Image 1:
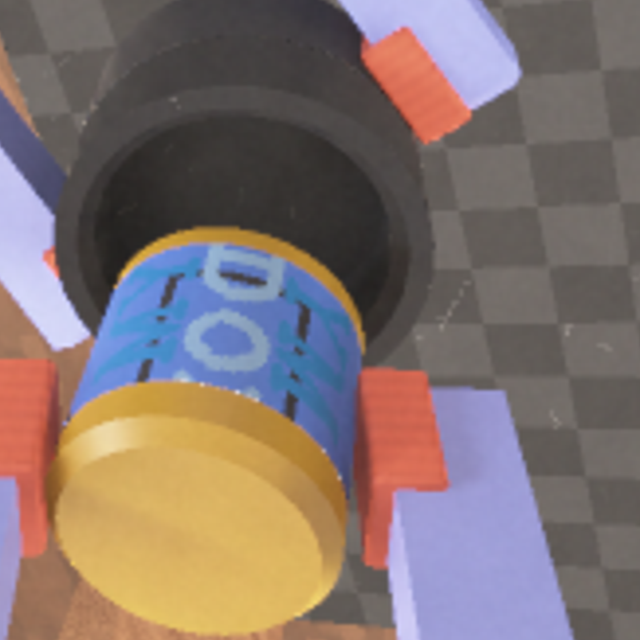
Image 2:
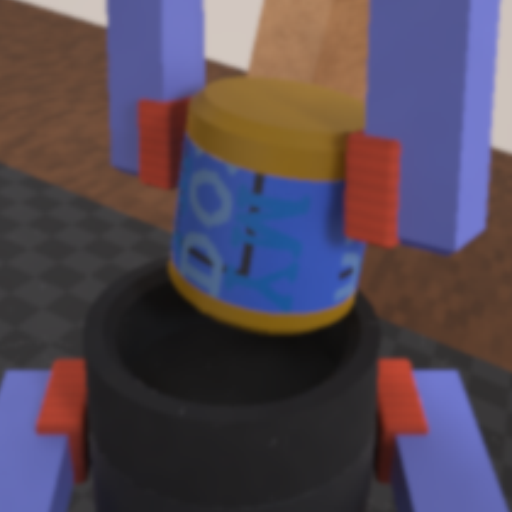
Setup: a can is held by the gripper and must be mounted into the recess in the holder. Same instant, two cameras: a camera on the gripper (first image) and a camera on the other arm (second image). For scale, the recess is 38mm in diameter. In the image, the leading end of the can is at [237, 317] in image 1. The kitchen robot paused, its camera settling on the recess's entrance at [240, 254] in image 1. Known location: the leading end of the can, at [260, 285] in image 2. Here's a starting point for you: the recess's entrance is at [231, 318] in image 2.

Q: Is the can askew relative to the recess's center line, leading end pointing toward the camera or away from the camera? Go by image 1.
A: Toward
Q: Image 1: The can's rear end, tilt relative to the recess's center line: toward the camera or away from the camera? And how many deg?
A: Away, 5°
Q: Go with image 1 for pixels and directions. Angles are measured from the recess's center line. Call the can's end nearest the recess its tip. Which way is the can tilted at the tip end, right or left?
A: Right
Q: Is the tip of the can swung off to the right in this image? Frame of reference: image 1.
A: Yes.
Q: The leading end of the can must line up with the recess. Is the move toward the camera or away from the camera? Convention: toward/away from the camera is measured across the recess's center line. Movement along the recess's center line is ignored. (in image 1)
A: Toward
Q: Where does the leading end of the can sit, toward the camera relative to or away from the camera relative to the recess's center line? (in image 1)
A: Away
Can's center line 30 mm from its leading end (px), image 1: [191, 519]
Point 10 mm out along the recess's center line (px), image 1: [236, 305]
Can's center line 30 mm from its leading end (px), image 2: [287, 120]
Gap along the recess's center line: 2.5 mm
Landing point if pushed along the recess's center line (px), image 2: [260, 298]
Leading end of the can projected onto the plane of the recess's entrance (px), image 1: [238, 304]
